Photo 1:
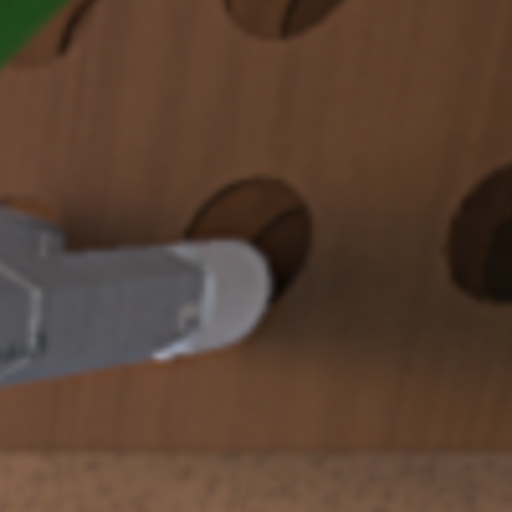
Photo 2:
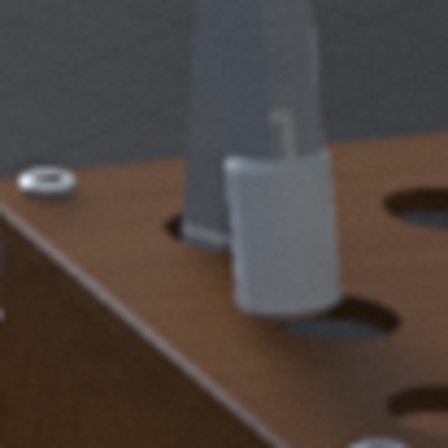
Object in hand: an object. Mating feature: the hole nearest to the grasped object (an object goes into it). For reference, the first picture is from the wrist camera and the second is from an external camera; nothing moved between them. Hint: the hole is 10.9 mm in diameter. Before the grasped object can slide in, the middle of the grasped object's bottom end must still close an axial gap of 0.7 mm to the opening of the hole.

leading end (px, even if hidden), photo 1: (221, 294)
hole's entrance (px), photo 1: (244, 247)
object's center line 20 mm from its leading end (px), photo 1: (129, 307)
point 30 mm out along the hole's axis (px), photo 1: (157, 215)
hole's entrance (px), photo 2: (336, 317)
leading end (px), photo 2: (290, 309)
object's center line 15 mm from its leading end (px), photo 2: (276, 140)
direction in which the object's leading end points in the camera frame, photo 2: [0.13, 0.97, 0.22]
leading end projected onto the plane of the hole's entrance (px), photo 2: (290, 316)
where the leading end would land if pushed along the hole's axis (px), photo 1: (223, 295)
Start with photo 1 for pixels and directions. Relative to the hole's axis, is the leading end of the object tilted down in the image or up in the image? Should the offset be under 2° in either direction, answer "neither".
up
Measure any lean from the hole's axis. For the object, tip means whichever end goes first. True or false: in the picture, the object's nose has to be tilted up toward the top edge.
False
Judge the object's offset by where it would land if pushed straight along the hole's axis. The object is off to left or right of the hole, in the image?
Left
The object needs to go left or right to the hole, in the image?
Right
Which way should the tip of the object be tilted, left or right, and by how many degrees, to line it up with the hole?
Left, 7 degrees
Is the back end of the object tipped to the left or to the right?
left
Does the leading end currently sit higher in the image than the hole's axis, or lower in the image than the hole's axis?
lower
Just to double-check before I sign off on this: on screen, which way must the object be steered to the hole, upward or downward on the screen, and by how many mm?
Upward, 3.7 mm
